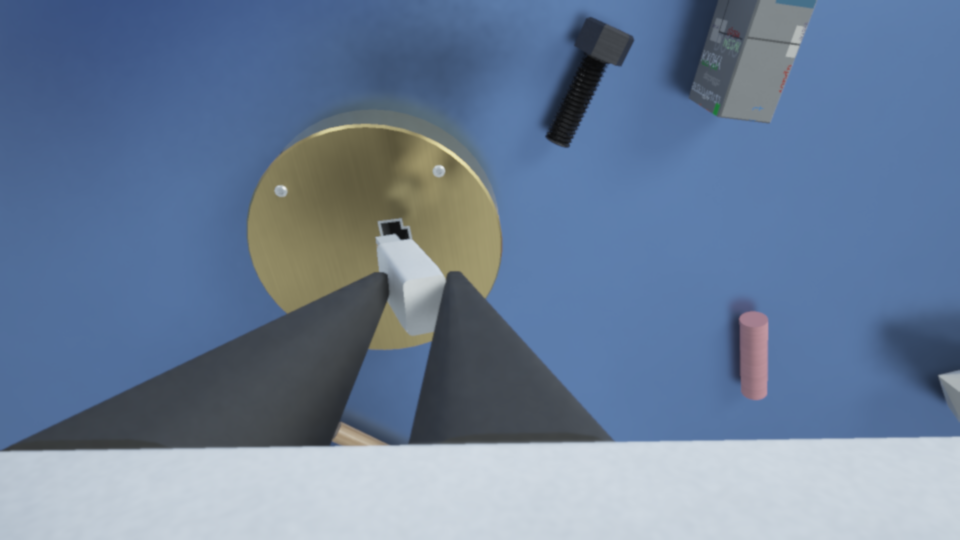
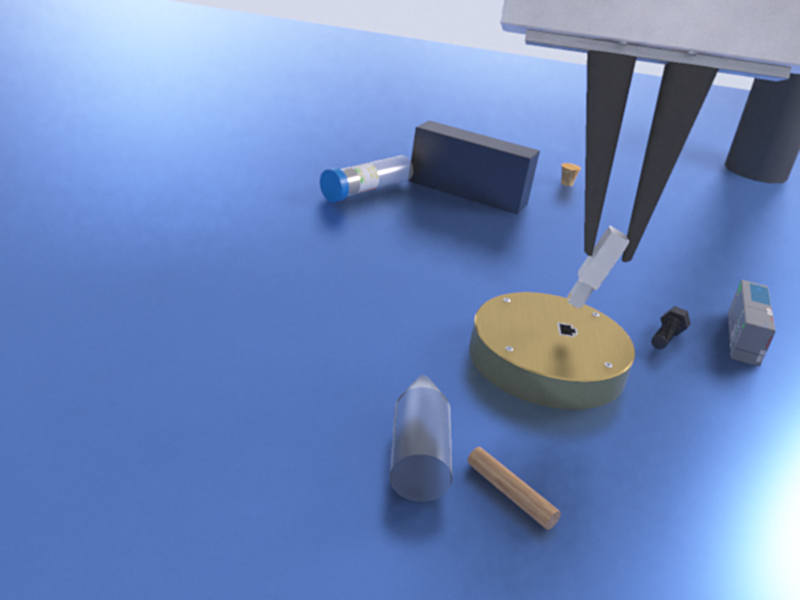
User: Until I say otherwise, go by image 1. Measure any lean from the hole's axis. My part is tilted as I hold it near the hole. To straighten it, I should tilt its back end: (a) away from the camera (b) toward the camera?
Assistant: a
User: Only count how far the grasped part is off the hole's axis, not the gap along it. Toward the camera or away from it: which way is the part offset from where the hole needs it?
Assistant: Toward
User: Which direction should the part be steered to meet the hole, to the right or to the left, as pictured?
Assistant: It should be steered to the right.
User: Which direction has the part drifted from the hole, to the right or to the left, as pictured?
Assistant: It has drifted to the left.
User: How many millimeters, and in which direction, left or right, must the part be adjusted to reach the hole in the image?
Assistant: 1.0 mm, right
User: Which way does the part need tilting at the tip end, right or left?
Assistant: Right
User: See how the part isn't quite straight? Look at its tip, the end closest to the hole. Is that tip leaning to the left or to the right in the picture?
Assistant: Left
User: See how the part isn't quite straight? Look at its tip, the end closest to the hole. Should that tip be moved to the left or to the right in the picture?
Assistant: Right
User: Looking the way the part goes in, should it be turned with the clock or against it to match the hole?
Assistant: Against it
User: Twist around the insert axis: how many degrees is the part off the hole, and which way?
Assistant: 6°, clockwise
